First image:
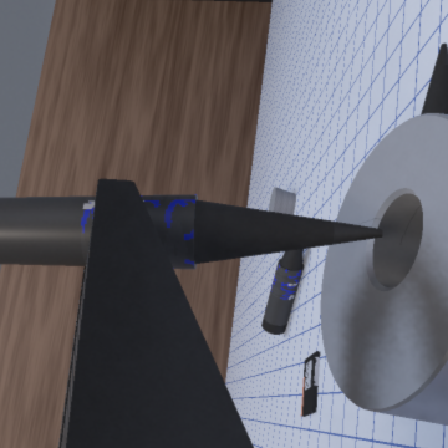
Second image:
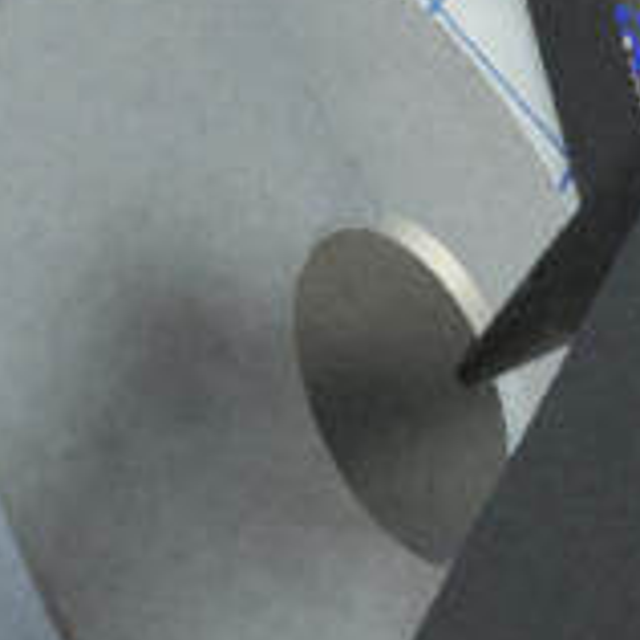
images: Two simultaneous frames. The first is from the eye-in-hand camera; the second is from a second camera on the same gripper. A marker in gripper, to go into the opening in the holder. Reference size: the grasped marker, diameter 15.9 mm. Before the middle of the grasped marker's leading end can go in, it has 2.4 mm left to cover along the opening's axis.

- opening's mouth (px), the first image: (392, 239)
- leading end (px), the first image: (381, 233)
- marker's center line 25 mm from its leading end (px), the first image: (243, 232)
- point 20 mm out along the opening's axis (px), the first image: (285, 223)
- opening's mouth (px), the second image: (418, 385)
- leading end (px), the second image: (467, 376)
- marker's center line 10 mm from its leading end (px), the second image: (583, 281)
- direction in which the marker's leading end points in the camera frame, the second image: [-0.65, 0.55, 0.52]
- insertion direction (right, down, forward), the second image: [-0.83, 0.40, 0.39]
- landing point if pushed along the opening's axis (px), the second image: (431, 391)
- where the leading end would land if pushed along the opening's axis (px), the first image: (394, 235)
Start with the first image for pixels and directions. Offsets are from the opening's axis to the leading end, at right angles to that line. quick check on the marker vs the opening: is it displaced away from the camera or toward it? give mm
toward the camera, 1 mm
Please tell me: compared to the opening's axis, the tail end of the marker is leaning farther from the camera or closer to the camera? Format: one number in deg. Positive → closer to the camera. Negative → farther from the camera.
-13
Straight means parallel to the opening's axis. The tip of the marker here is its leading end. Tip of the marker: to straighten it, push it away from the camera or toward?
Away
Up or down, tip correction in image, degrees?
Down 10°
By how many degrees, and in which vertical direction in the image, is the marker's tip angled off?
10° up
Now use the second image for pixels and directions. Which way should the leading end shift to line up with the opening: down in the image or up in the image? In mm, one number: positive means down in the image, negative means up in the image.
-1
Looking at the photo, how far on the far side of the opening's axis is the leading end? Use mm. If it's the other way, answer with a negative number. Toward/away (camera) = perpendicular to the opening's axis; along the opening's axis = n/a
1
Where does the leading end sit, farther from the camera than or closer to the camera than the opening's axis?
farther
